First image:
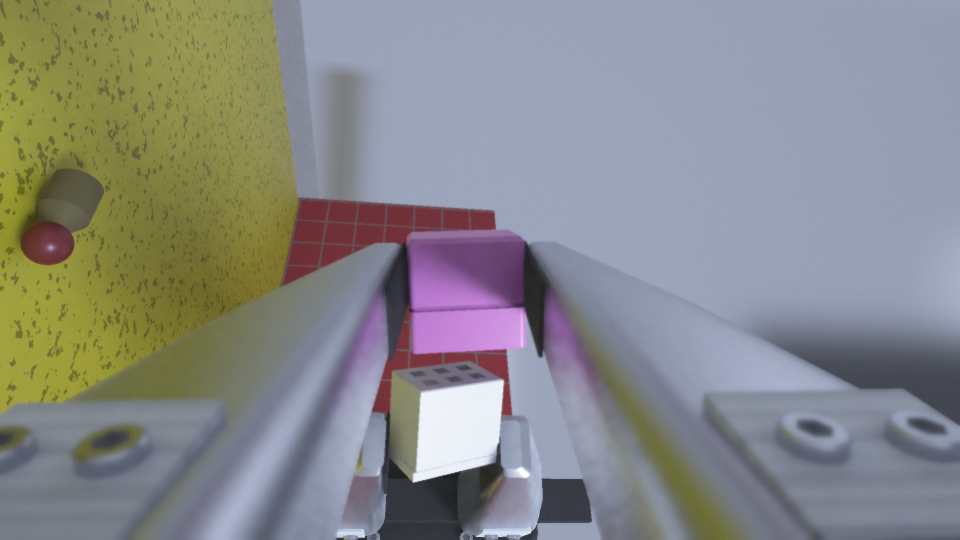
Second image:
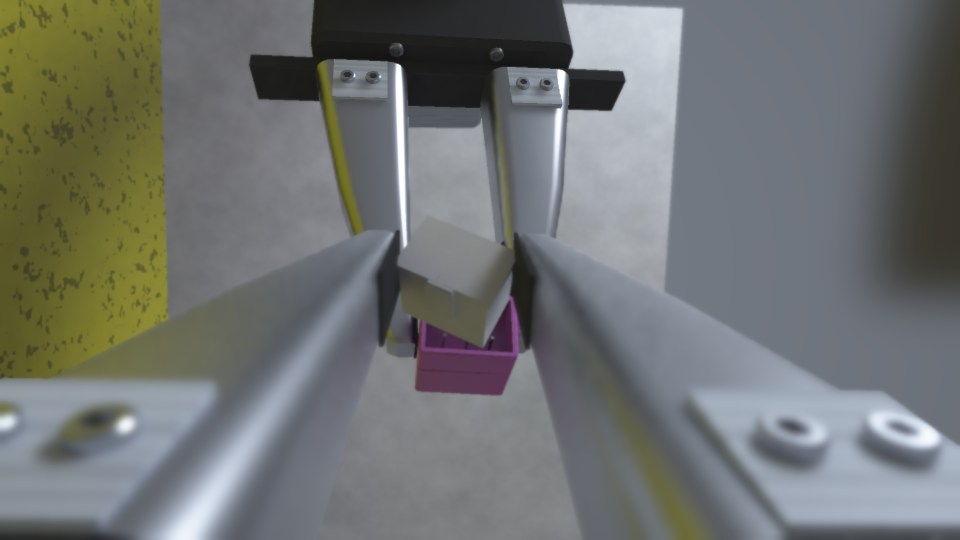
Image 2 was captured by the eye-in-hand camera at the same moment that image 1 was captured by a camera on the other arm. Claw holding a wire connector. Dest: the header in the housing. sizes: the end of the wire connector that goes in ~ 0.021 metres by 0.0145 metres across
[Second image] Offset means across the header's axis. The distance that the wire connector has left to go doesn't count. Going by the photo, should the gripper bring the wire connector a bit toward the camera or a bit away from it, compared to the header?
A bit away from the camera, 1 mm.
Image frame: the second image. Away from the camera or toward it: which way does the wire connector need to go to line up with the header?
away
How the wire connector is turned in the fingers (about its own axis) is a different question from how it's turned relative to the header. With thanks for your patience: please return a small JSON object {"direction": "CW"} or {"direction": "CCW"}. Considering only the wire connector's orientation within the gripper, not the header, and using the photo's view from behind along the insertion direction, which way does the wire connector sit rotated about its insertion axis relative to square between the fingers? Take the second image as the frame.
{"direction": "CW"}
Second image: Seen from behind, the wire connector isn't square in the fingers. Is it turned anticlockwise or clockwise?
clockwise
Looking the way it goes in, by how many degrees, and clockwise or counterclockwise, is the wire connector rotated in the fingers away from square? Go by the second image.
It's rotated 26° clockwise away from square.
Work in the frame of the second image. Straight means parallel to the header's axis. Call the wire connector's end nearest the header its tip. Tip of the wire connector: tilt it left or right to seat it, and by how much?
Left by 5°
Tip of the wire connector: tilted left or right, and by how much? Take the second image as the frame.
Right by 5°
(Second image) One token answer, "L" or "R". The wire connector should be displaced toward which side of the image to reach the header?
R
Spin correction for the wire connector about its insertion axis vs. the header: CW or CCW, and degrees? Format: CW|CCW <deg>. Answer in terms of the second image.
CCW 26
